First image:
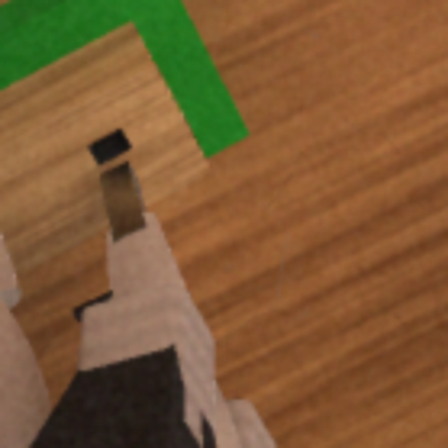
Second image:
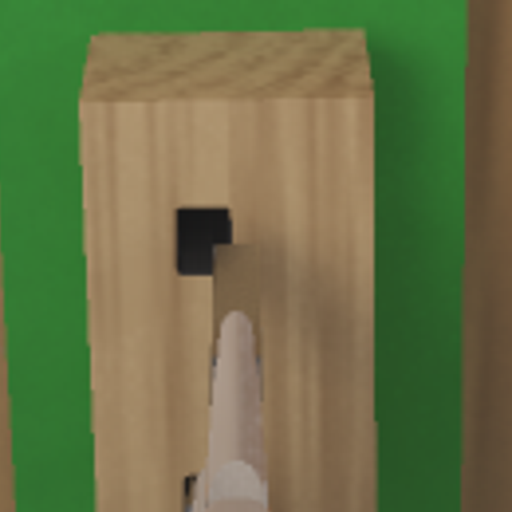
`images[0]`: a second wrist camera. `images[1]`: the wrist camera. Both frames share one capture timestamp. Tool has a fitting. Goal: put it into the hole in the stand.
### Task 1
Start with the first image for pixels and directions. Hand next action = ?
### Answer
Tilt the fitting's tail end 4° right, pivoting on its tip. Shift the fitting 2.2 mm closer to the camera. Then slide it straight in.

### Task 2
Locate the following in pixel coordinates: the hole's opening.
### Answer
(109, 147)

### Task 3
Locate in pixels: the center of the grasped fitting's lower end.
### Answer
(118, 175)

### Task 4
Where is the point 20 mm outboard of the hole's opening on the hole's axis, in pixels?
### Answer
(146, 245)

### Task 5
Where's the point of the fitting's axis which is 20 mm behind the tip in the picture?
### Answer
(144, 284)

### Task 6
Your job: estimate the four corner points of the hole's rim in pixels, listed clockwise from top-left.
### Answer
(87, 146), (120, 128), (132, 148), (99, 165)

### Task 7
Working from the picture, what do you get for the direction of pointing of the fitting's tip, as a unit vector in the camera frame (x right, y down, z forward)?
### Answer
[-0.20, -0.46, 0.87]

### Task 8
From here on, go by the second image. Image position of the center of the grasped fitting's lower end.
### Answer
(236, 271)

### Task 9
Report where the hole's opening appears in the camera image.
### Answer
(203, 241)

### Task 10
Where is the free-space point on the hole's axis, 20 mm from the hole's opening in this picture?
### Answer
(198, 399)

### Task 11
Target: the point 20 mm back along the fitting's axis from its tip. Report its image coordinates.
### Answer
(236, 459)

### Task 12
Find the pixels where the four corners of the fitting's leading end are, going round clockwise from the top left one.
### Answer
(213, 242), (259, 242), (259, 299), (213, 299)

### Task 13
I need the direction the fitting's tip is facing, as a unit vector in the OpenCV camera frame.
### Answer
[0.00, -0.35, 0.94]

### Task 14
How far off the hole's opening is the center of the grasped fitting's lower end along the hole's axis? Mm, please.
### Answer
3.2 mm

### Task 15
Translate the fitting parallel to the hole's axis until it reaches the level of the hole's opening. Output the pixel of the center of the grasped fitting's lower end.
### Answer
(236, 248)

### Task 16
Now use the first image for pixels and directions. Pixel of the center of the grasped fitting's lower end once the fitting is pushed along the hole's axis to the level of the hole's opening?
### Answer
(112, 161)
